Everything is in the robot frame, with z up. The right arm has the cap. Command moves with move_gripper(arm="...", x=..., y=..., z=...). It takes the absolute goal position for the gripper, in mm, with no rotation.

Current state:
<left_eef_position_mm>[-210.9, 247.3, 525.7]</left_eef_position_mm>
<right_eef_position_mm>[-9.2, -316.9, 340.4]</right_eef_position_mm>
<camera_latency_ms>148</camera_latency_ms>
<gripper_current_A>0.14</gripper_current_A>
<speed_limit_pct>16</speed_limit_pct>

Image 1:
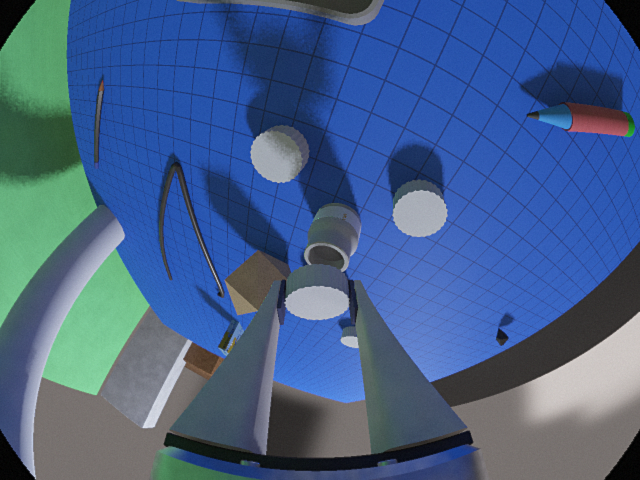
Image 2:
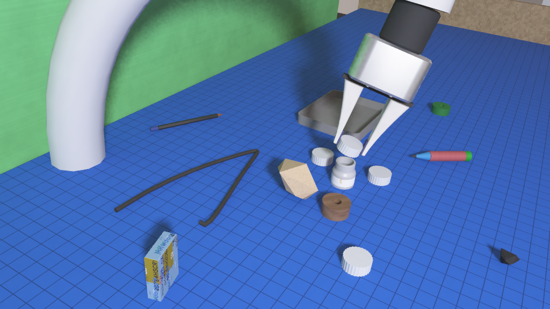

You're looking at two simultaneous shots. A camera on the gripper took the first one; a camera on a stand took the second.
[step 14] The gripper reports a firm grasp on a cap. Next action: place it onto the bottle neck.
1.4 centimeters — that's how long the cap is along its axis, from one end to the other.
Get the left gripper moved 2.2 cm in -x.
move_gripper(arm="left", x=-232.9, y=247.3, z=525.7)
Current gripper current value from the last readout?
0.14 A
